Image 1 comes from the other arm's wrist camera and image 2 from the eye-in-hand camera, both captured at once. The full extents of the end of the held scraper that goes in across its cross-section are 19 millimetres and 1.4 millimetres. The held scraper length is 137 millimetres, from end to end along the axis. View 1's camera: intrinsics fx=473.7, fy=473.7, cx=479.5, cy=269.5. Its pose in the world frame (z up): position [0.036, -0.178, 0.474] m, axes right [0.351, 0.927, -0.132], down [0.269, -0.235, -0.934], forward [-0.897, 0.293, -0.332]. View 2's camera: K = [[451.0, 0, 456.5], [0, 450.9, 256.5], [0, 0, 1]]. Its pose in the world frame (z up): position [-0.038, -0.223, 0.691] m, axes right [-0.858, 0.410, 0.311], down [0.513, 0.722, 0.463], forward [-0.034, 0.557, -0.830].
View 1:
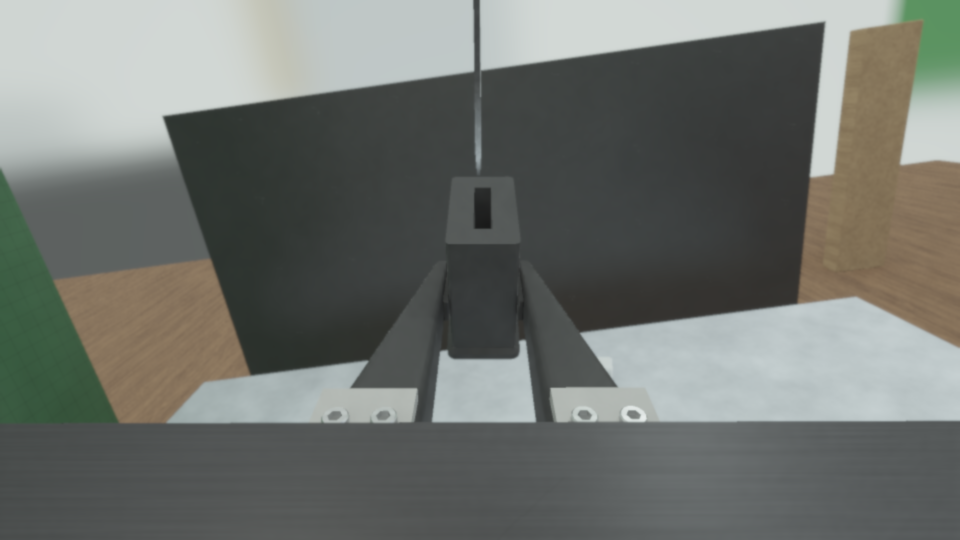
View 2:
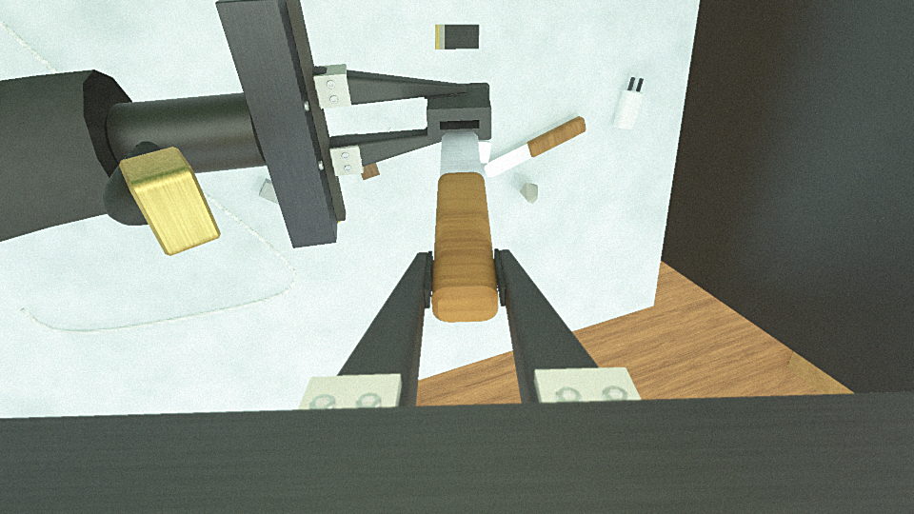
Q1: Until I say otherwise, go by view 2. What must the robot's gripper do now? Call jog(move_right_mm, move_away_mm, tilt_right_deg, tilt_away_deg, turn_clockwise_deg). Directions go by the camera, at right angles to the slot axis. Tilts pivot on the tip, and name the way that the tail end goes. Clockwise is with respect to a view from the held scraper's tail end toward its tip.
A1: jog(0.0, 1.0, 0, 0, 0)
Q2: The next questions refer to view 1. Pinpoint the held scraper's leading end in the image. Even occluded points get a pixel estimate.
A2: (478, 163)
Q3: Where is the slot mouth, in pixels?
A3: (482, 206)
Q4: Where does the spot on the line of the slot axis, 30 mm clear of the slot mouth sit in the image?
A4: (482, 96)
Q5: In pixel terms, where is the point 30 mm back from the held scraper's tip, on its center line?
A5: (477, 38)
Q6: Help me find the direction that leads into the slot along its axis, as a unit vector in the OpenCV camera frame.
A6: [0.01, 0.79, 0.61]
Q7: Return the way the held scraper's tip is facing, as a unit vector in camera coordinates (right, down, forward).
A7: [0.01, 0.79, 0.61]
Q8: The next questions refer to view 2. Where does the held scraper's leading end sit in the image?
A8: (459, 132)
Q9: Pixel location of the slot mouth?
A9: (459, 124)
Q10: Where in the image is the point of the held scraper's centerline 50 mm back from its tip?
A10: (460, 175)
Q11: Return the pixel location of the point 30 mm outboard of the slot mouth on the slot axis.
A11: (460, 147)
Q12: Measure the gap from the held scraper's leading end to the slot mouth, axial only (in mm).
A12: 12.8 mm
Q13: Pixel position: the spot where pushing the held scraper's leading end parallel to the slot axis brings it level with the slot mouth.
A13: (459, 123)
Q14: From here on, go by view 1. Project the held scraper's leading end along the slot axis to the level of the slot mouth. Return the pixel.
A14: (479, 206)
